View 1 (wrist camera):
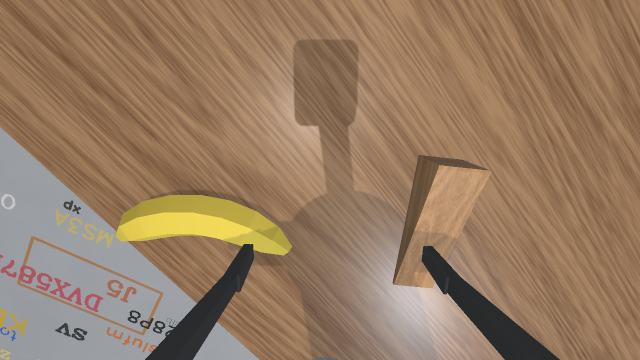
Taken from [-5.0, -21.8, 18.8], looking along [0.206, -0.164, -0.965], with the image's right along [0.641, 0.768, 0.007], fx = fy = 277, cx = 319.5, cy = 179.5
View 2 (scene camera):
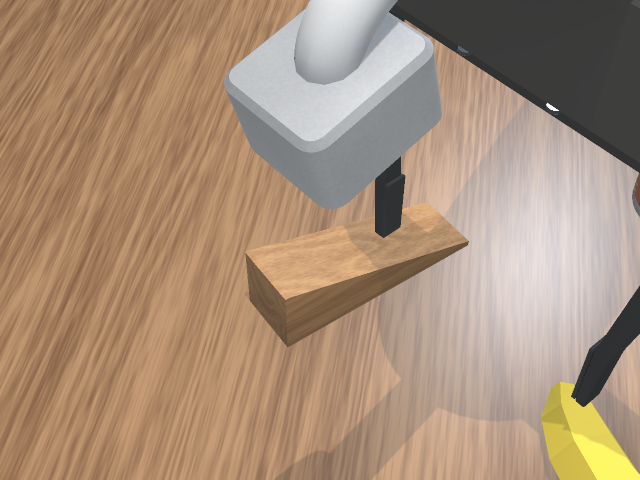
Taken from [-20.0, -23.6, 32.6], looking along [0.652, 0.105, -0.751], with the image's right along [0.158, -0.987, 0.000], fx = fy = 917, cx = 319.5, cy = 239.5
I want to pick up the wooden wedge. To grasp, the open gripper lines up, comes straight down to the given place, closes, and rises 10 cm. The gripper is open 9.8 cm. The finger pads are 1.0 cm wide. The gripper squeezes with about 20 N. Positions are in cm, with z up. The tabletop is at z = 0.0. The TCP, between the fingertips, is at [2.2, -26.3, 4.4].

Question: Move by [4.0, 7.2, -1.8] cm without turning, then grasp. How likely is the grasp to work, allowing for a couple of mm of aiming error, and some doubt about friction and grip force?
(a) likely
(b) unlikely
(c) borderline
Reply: b
